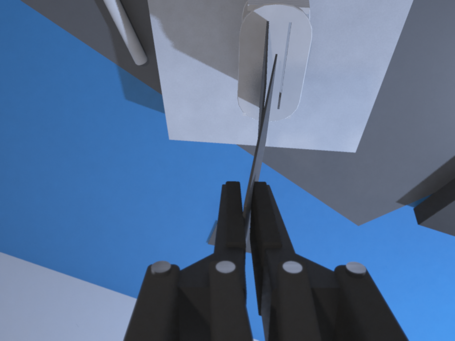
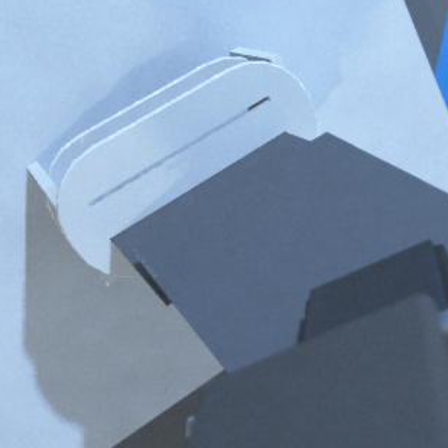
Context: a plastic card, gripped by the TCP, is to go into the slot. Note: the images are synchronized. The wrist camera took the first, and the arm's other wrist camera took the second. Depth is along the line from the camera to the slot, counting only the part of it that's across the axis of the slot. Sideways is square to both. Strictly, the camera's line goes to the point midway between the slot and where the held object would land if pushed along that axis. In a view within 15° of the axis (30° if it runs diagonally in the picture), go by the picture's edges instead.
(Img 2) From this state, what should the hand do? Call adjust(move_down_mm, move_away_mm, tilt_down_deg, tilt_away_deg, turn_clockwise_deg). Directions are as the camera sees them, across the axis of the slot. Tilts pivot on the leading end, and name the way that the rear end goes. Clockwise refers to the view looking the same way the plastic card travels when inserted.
adjust(-2.2, -6.5, -3, -5, -1)
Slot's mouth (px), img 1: [283, 70]
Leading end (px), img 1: [270, 102]
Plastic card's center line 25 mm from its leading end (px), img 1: [263, 135]
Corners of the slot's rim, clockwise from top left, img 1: [288, 24], [291, 24], [279, 107], [277, 107]
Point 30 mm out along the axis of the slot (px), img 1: [284, 104]
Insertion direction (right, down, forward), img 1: [0.08, -0.75, 0.66]
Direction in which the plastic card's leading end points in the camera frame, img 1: [0.19, -0.73, 0.65]
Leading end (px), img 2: [233, 189]
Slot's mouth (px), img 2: [182, 149]
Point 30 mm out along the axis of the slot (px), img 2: [219, 170]
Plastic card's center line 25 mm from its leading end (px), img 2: [277, 224]
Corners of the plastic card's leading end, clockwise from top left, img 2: [135, 246], [321, 134], [322, 137], [137, 249]
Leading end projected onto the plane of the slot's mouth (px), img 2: [198, 169]
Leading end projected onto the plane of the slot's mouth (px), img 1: [271, 71]
